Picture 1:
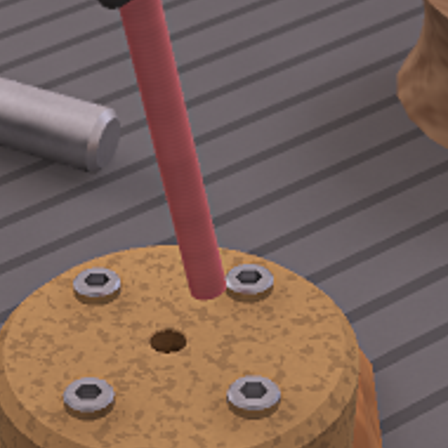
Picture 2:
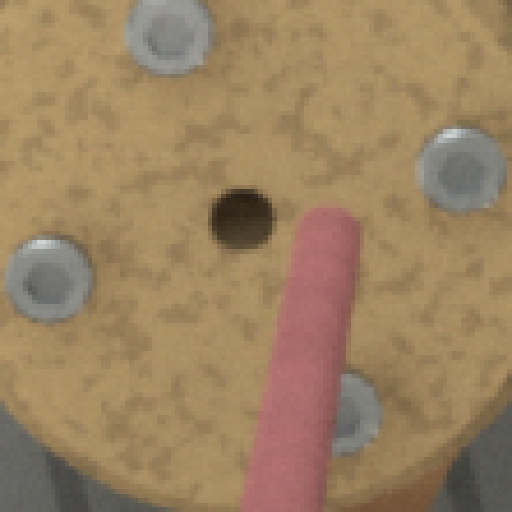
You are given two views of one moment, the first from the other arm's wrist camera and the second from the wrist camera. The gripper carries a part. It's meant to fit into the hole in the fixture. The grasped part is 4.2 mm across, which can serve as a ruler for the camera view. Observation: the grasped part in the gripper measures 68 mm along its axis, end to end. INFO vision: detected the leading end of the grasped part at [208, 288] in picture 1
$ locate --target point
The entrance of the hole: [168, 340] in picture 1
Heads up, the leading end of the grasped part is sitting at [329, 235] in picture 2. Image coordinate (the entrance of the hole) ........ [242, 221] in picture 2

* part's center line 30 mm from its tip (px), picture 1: [152, 55]
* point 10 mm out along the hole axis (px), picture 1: [167, 273]
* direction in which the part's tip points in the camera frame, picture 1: [0.31, 0.72, 0.62]
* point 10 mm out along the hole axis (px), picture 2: [239, 270]
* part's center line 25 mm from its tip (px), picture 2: [290, 459]
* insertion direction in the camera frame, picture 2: [-0.01, -0.15, 0.99]
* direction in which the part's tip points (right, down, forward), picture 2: [0.09, -0.31, 0.95]
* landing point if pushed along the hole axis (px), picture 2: [326, 184]
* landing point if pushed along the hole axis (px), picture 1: [208, 360]

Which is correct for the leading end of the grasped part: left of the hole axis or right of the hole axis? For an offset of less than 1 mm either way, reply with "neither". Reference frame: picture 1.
right

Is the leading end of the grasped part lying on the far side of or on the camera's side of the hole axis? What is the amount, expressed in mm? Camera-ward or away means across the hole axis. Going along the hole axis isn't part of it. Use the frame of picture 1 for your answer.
camera's side, 4 mm

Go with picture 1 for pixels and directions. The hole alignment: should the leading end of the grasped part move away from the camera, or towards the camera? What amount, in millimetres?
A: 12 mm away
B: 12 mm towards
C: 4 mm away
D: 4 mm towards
C

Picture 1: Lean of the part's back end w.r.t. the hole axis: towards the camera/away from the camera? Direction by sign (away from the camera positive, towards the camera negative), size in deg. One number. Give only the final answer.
1

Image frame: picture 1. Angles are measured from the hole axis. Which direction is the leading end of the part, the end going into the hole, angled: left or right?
right

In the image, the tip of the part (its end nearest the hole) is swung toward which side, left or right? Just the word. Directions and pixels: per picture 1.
right

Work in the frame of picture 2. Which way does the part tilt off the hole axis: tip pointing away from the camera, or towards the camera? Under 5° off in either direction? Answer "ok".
towards

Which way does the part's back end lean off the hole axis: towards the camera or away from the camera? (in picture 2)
away
